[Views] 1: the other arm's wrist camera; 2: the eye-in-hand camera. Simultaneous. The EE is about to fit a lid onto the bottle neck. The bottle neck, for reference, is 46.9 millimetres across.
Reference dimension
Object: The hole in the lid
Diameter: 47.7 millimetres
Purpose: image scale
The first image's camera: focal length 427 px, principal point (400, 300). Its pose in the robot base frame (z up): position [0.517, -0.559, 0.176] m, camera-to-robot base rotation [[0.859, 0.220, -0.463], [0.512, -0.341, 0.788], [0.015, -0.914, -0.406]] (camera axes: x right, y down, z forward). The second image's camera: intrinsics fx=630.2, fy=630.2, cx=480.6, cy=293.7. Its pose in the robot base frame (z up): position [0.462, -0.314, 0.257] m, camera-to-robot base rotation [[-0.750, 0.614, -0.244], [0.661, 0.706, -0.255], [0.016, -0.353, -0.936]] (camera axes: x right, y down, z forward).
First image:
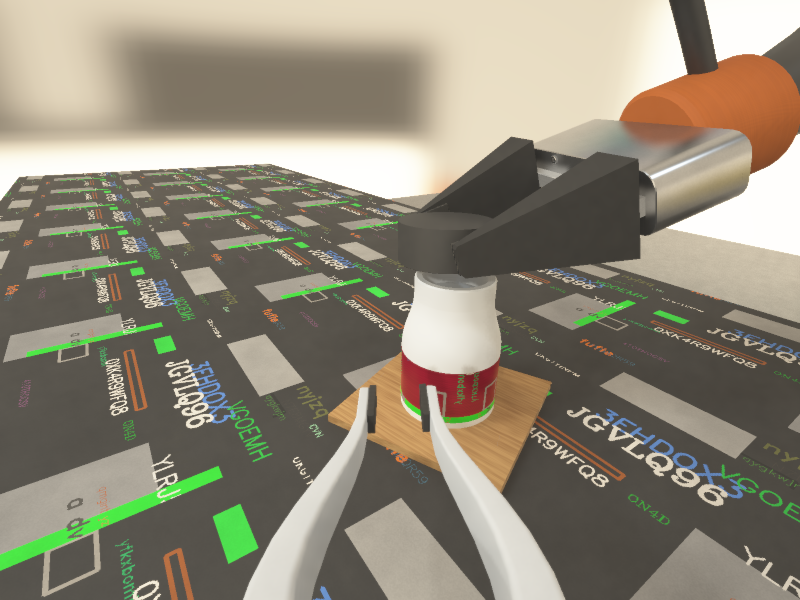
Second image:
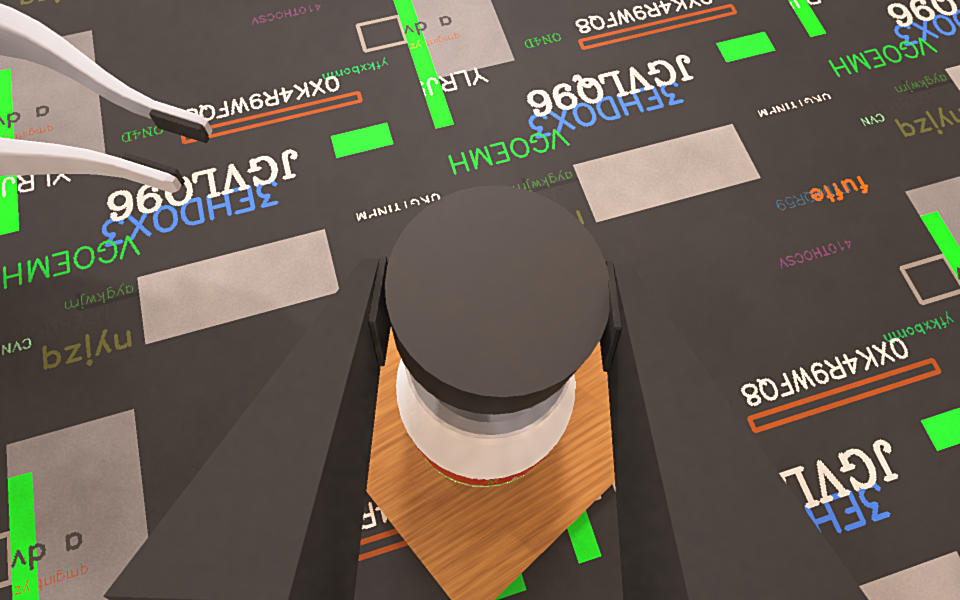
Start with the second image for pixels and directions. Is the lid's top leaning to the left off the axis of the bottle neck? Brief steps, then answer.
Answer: Lower end at (491, 315)
20 mm back along its center line: (498, 288)
If it were straight, that would be at (493, 288)
The difference has a component of 4.4 px to the right
At about 4.27 px/mm, that's 4.4 / 4.27 = 1.0 mm
Its top leans asin(1.0 / 20) = 3° that way, so its lower end points to the left
=> no
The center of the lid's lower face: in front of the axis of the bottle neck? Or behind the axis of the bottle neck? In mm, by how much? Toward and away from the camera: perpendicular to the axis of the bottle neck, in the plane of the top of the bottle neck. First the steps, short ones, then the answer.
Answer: The second image: lower end at (491, 315), bottle neck at (489, 351)
The first image: lower end at (444, 260), bottle neck at (455, 275)
Let g be the gap along the axis, d the offset away from the second image's camera, and s the offset to the right in the second image
s ≈ -0.5 mm
In the second image it looks 9.6 mm out along the axis: 0.27 g + 0.96 d = 9.6
In the first image it looks 8.1 mm out along the axis: 0.94 g - 0.12 d + 0.33 s = 8.1
Solving: g = 9.7 mm, d = 7.3 mm
=> 7.3 mm behind
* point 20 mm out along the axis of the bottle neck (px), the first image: (458, 241)
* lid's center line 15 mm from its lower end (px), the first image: (445, 233)
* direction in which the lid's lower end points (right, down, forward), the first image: [0.00, 0.93, 0.36]
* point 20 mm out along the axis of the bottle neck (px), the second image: (491, 330)
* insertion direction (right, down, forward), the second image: [-0.02, 0.35, 0.94]
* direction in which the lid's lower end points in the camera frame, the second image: [-0.07, 0.35, 0.93]
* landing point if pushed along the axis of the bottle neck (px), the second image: (490, 326)
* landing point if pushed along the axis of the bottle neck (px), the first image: (443, 276)
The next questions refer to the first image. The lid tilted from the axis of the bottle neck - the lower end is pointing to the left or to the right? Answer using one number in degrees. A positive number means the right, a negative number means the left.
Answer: 1
